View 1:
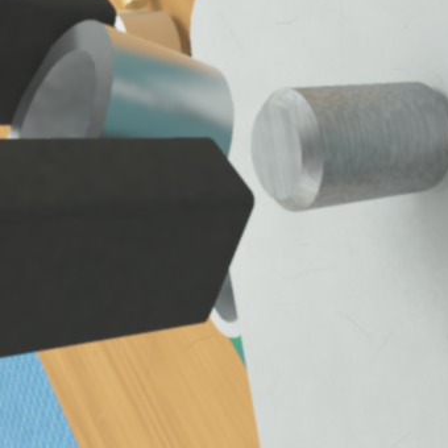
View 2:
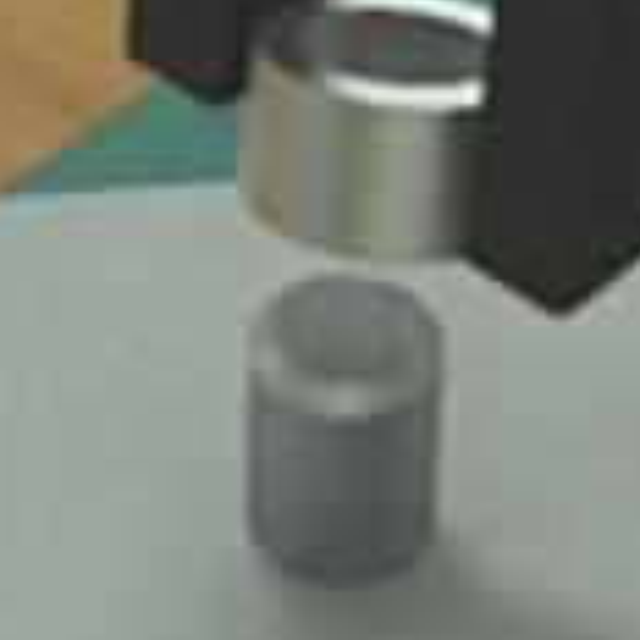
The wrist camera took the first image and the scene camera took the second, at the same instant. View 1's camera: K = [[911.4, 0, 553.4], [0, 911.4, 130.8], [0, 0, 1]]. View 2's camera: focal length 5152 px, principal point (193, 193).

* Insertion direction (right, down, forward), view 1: [0.68, -0.08, 0.73]
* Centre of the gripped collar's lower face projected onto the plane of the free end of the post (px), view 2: (378, 327)
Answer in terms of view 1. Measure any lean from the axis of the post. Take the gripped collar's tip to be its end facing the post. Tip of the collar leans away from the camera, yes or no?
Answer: Yes
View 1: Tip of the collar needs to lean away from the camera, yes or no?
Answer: No
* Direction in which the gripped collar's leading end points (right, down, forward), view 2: [-0.09, 0.91, 0.41]
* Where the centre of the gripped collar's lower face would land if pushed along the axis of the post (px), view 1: (285, 147)
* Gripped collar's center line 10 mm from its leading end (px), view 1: (85, 133)
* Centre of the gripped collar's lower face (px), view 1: (175, 159)
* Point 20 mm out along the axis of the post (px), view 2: (351, 149)
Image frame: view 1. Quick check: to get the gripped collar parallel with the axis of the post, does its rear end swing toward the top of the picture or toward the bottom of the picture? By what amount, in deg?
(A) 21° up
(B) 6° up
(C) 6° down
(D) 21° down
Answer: D
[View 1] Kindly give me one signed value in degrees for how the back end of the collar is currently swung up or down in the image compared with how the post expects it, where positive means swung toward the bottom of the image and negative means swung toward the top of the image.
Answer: -21°
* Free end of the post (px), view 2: (346, 329)
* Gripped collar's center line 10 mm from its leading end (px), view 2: (396, 86)
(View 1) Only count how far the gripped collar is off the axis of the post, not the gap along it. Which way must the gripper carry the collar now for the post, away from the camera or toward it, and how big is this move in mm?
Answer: Away from the camera, 2.5 mm.
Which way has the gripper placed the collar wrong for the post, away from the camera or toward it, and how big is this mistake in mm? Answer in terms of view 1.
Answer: Toward the camera, 2.5 mm.
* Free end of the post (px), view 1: (275, 151)
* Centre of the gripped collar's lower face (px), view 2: (382, 204)
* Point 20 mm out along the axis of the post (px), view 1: (108, 169)
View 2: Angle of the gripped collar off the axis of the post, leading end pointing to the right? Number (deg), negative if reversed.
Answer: -4
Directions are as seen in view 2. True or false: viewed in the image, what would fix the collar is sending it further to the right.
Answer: False
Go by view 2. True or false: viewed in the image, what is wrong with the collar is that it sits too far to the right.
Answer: True
